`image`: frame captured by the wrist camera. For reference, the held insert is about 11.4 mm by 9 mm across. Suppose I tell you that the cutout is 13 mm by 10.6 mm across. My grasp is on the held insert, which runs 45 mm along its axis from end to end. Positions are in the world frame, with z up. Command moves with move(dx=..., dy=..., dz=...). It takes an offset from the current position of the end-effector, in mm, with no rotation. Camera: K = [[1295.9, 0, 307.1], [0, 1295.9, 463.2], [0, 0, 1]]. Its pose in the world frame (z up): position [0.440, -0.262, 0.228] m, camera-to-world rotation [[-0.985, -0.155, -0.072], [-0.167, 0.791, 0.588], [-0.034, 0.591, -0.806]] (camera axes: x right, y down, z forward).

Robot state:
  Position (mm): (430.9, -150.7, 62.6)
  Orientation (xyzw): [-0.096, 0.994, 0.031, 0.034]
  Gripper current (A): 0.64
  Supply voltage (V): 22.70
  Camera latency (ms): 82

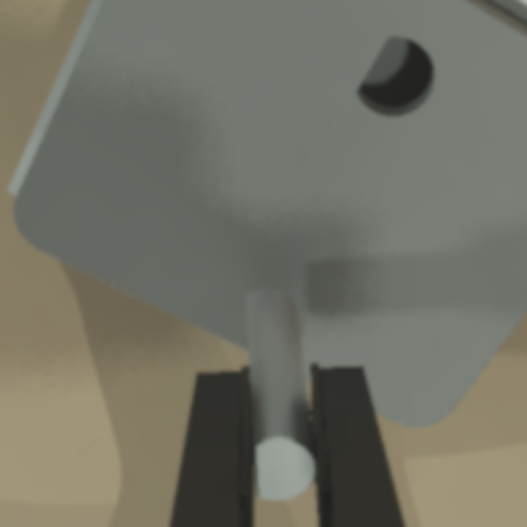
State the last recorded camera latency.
82 ms
